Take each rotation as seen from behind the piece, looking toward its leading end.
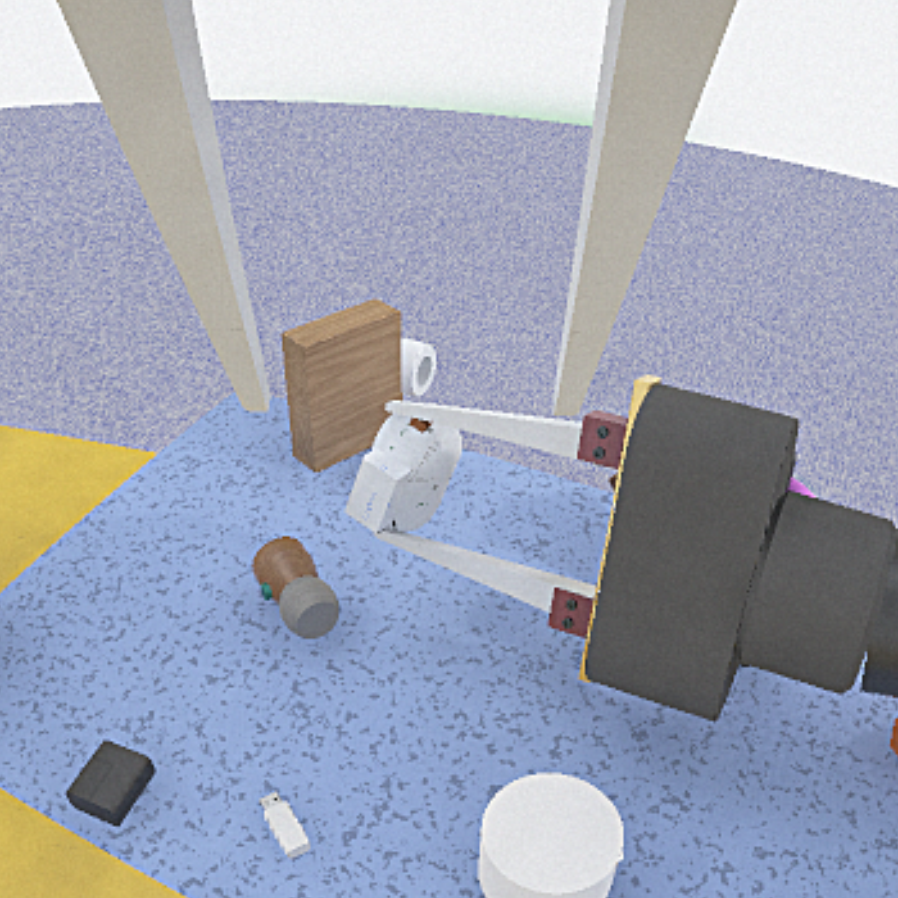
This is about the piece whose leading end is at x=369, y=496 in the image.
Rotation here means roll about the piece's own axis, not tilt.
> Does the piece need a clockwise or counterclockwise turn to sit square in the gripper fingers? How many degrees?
clockwise, 19°

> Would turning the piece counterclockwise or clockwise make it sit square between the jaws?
clockwise
